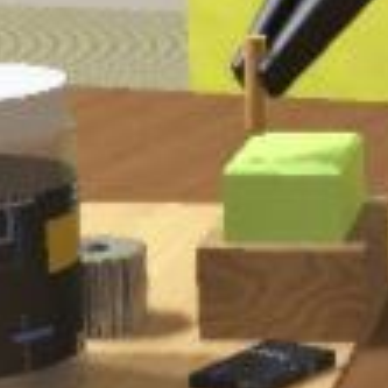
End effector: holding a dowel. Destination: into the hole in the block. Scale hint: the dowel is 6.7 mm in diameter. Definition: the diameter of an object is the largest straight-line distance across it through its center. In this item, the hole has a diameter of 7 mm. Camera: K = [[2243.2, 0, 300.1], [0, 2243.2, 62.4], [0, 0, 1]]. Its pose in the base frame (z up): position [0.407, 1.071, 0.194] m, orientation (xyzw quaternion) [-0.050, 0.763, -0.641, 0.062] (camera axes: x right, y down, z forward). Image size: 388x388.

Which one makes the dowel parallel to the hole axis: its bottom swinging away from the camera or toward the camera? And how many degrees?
Hard to tell from this view: somewhere between 17 degrees toward and 21 degrees away. A closer look or another angle would help.

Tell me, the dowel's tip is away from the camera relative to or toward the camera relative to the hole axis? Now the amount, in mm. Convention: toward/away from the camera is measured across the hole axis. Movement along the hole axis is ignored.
Can't tell exactly from this view: probably between 17.0 mm toward and 3.0 mm away. A closer look or another angle would help.

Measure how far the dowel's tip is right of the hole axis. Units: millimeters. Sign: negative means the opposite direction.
0.0

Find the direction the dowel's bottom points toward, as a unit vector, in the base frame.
[0.00, 0.00, -1.00]

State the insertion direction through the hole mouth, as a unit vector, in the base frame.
[0.00, 0.00, -1.00]

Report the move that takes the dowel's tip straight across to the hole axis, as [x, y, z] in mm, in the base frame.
[0.0, 0.0, 0.0]

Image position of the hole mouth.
[259, 160]

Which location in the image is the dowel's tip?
[258, 136]

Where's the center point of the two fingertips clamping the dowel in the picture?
[253, 85]

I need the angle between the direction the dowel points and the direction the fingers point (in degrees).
51 degrees

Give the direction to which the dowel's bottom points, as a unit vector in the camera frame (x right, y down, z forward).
[0.03, 0.98, 0.17]

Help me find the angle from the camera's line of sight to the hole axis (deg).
78 degrees

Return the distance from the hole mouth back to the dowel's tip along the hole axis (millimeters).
7.3 mm

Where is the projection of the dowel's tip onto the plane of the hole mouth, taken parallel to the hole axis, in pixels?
[259, 160]
